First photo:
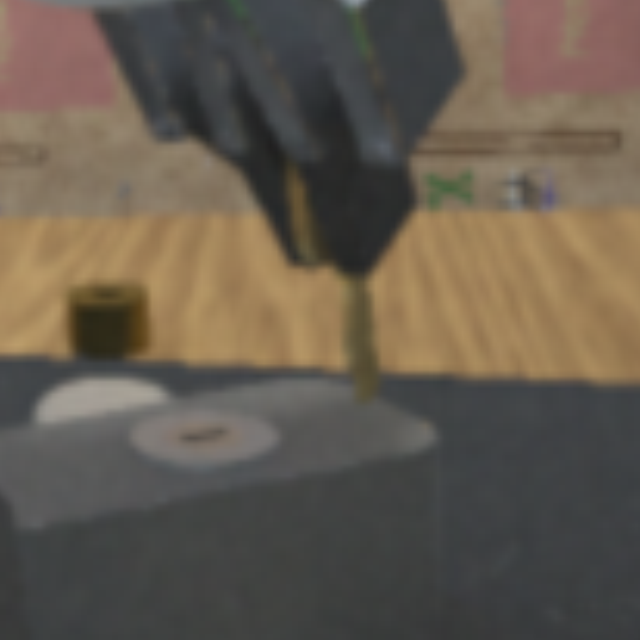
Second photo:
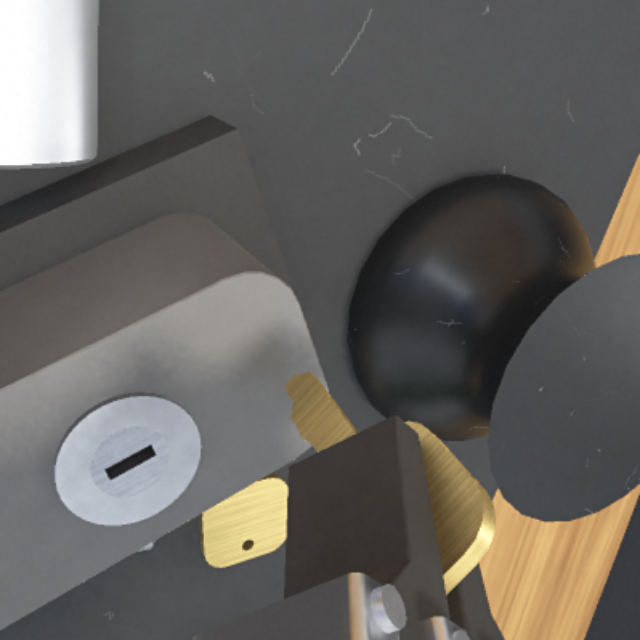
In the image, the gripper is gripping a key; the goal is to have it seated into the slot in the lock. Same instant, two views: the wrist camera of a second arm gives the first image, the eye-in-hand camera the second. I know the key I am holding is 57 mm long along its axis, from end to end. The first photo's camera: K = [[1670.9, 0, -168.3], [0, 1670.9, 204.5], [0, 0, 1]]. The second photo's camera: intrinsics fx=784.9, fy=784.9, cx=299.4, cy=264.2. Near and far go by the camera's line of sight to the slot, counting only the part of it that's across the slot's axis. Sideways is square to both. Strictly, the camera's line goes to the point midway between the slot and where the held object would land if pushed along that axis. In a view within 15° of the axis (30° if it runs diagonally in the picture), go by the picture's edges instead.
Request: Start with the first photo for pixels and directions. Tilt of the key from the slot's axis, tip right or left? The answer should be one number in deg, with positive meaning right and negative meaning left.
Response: 5
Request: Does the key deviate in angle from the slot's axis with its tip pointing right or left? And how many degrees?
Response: Right, 5°
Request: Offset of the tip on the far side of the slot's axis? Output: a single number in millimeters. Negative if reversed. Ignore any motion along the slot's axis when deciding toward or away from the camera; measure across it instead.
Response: 16.2
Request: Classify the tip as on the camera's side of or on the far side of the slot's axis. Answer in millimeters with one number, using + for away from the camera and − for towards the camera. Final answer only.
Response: 16.2
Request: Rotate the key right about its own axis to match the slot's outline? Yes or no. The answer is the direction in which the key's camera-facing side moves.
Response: No
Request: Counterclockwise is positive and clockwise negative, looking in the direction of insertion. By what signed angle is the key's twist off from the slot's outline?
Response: +25°
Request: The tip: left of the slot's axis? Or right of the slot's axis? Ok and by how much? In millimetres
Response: Right, 29.6 mm
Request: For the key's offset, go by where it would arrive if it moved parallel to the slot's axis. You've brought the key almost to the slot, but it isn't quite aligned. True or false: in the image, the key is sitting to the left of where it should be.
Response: False
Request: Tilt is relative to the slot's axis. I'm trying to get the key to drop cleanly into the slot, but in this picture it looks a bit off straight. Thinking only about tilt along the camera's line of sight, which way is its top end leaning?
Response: Toward the camera
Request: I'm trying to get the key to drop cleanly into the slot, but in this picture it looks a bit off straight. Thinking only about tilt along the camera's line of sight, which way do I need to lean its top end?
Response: Away from the camera
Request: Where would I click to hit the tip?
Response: x=365, y=401
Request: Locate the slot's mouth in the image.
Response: x=203, y=436
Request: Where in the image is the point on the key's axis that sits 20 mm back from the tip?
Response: x=354, y=302
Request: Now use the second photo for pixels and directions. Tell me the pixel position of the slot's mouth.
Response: x=130, y=462
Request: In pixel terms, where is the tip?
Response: x=292, y=383
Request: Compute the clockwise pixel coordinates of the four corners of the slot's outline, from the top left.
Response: x=104, y=469, x=151, y=444, x=156, y=455, x=110, y=480
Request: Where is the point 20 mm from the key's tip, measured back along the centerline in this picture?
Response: x=330, y=438
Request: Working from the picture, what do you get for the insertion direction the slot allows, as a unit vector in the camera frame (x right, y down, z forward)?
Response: [-0.43, -0.33, 0.84]
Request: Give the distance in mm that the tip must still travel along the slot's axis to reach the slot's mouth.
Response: 1.2 mm
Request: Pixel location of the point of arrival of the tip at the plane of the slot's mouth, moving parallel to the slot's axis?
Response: x=289, y=380
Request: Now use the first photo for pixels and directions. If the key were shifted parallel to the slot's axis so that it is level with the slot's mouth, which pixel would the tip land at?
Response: x=365, y=407
